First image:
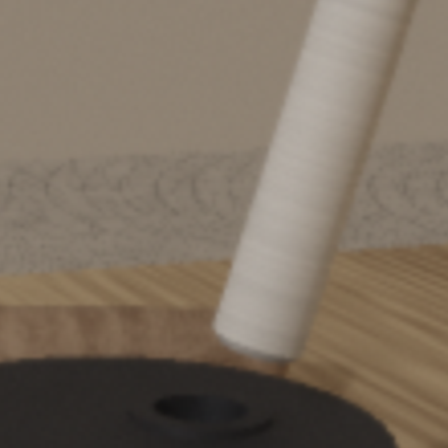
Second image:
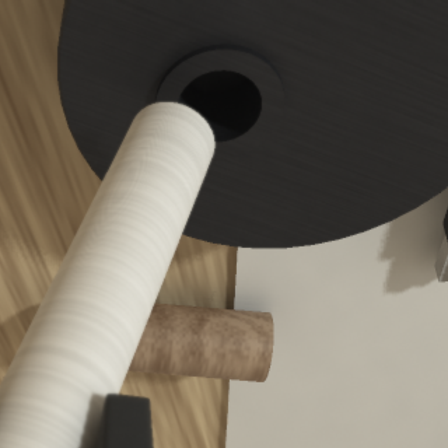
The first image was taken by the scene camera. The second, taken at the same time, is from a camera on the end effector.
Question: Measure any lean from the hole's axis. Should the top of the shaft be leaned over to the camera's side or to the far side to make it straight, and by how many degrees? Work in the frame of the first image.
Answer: To the camera's side, 3.3 degrees.
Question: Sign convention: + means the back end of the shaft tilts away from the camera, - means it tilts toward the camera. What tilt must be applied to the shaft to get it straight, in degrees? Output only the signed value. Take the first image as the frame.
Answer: -3.3
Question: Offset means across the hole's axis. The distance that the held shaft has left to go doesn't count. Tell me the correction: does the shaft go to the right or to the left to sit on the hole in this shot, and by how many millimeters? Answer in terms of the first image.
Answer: To the left, 9.6 millimeters
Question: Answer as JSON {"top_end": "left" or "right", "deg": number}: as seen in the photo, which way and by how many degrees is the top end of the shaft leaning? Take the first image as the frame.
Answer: {"top_end": "right", "deg": 14.6}
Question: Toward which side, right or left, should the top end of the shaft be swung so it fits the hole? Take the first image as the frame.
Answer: left
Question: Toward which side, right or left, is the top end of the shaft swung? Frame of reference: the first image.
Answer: right
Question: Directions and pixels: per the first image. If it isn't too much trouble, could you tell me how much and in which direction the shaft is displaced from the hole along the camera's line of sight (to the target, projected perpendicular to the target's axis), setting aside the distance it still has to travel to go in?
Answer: 1.1 mm away from the camera
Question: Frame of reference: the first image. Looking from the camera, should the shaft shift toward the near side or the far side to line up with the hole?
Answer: Near side
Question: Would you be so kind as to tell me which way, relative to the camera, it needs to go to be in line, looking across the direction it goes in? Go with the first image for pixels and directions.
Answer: Toward the camera
